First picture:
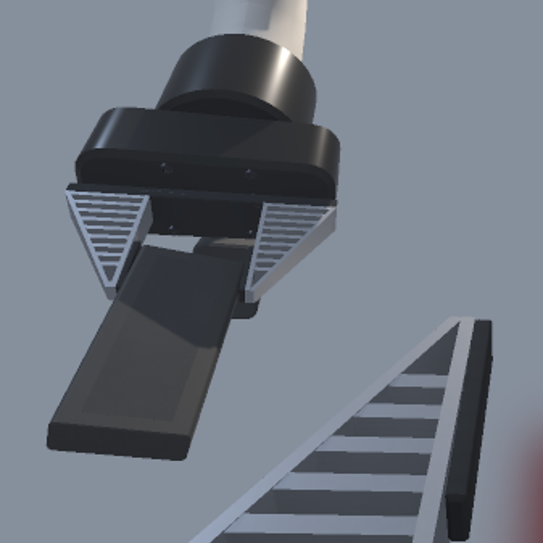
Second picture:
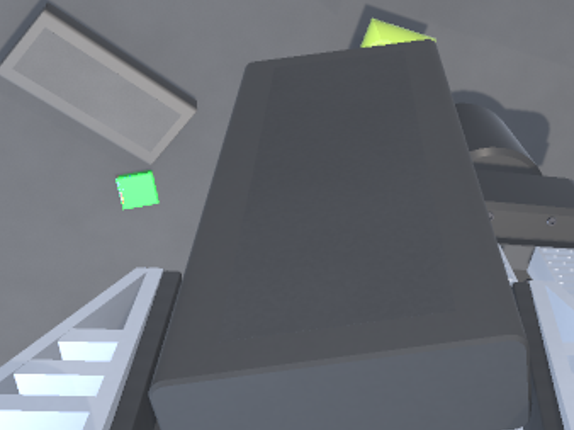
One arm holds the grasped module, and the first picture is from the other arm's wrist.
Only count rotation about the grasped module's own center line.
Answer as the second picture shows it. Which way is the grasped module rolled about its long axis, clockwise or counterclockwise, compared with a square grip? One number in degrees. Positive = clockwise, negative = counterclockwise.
-10
